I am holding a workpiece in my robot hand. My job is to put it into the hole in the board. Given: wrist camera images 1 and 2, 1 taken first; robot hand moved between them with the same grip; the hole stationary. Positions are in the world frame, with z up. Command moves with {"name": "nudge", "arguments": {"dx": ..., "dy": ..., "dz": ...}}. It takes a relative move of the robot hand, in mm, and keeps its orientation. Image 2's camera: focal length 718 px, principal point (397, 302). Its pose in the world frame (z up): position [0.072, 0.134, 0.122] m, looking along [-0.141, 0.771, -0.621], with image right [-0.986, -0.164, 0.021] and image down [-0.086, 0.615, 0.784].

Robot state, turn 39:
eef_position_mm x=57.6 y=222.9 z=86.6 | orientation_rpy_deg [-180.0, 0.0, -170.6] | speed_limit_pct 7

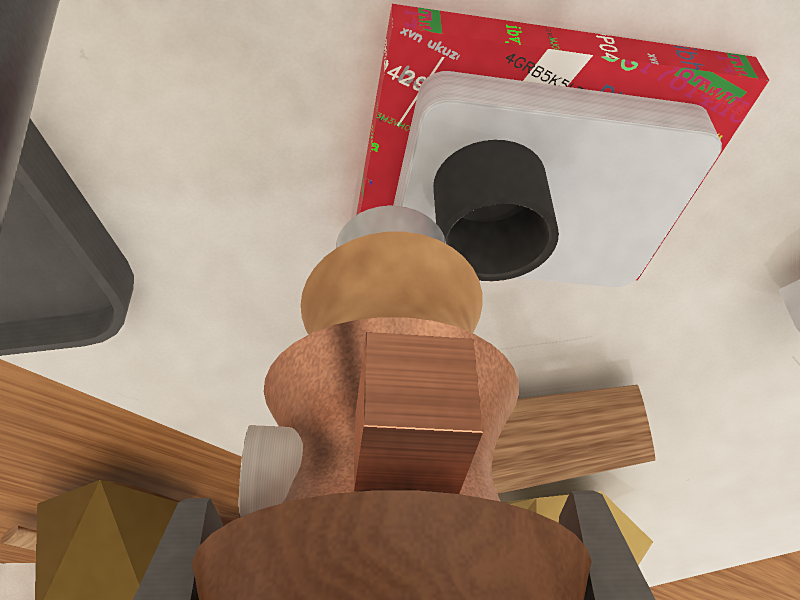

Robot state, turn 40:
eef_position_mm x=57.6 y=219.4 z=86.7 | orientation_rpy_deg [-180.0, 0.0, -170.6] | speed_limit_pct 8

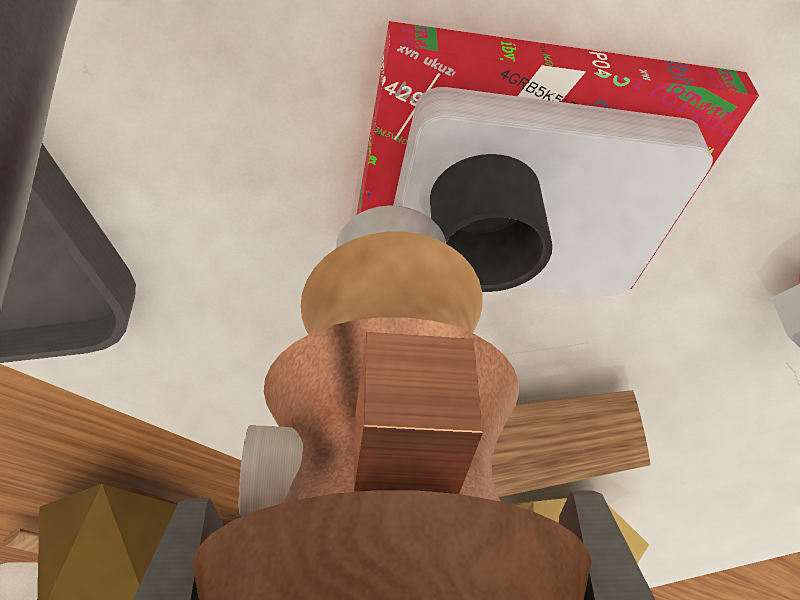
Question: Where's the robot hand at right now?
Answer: x=57.6 y=219.4 z=86.7
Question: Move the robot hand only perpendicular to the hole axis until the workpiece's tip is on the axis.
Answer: {"name": "nudge", "arguments": {"dx": -20.6, "dy": 8.1, "dz": 0.0}}
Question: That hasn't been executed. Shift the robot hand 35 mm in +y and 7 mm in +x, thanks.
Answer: {"name": "nudge", "arguments": {"dx": 7.0, "dy": 35.0, "dz": 0.0}}
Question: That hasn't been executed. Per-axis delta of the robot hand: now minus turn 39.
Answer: x=0.0 y=-3.5 z=0.1
